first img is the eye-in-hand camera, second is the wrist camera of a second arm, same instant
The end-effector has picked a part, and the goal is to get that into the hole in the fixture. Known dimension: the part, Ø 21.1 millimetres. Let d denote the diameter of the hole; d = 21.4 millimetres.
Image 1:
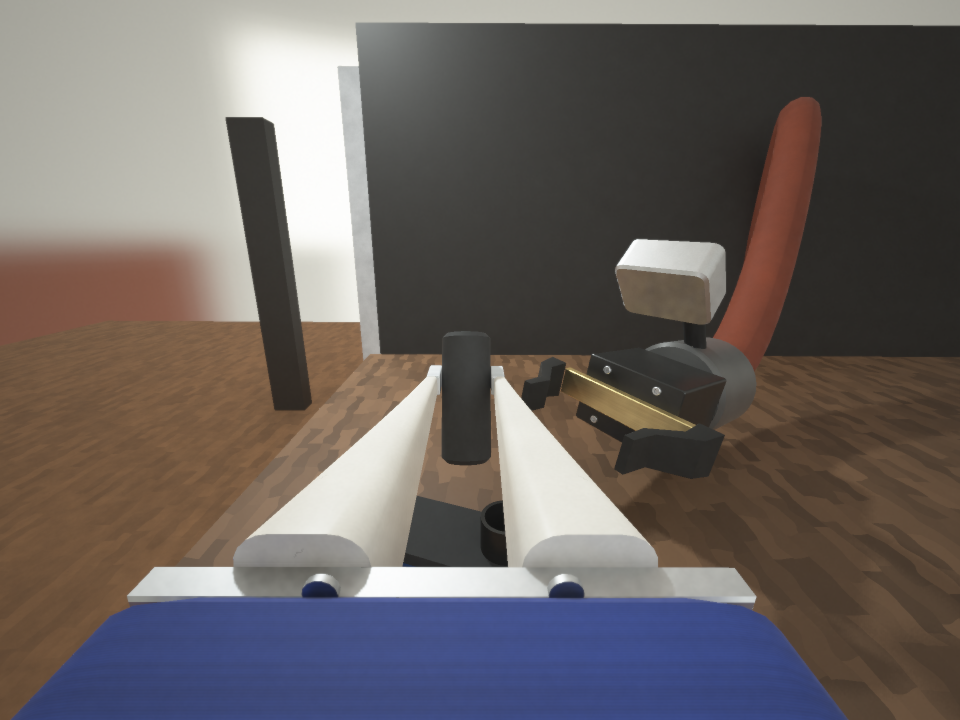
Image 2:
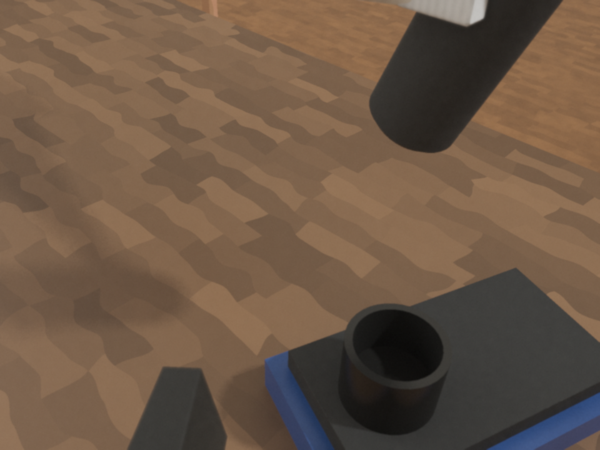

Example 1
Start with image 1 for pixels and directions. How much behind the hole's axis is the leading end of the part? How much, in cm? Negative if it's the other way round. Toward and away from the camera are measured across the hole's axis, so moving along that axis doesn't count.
-1.93
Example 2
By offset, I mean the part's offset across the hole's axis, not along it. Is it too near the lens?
Yes
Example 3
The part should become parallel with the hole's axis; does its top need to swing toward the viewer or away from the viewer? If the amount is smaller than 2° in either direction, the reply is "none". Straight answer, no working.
toward
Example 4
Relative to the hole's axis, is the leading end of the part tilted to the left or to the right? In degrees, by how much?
1° right
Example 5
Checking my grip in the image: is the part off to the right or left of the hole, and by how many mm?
Left, 18.6 mm
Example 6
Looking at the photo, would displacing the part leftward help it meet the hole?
No
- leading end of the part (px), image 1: (466, 461)
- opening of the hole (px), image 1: (505, 516)
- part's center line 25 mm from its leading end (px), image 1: (466, 402)
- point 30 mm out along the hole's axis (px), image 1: (507, 464)
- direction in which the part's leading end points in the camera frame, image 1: [0.00, 1.00, -0.07]
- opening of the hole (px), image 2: (397, 343)
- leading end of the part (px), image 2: (408, 122)
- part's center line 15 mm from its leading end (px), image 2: (442, 71)
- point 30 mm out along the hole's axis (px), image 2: (419, 247)
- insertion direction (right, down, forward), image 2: [-0.03, 0.78, 0.63]
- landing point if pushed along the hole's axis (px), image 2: (383, 265)
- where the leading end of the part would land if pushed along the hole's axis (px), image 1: (466, 544)
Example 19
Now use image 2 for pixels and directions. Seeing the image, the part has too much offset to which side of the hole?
The left
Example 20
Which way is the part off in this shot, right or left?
It's off to the left.
